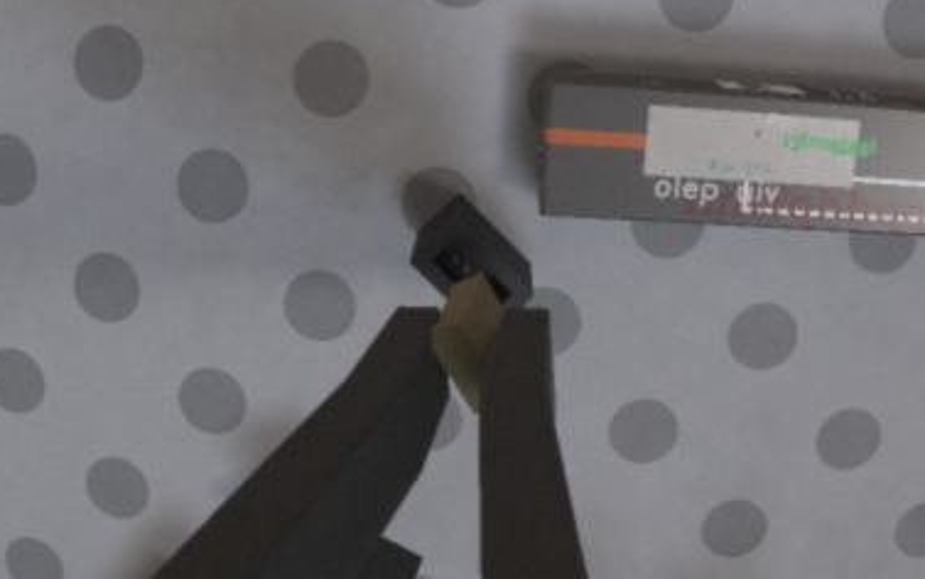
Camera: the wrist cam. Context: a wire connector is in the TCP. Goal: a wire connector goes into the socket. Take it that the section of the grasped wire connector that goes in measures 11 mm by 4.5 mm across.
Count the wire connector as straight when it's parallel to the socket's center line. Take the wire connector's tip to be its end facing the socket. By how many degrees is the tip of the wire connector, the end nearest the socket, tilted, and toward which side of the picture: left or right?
9° to the right
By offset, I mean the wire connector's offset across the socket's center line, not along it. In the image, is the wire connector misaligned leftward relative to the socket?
No
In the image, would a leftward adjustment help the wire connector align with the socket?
Yes
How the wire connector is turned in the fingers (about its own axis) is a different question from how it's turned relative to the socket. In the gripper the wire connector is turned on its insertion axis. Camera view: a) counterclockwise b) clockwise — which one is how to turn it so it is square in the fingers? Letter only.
b
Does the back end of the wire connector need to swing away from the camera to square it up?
No
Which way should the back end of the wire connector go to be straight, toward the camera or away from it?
Toward the camera, by 11°.
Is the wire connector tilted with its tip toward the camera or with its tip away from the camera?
It's tilted 11° with its tip toward the camera.
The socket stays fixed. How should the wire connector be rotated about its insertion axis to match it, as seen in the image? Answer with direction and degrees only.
counterclockwise 16 degrees
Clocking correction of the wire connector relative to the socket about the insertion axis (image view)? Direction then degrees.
CCW 16 deg
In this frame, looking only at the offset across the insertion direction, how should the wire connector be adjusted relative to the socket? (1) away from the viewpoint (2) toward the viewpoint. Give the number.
2
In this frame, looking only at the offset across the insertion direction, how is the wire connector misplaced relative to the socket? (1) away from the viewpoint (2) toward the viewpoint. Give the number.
1
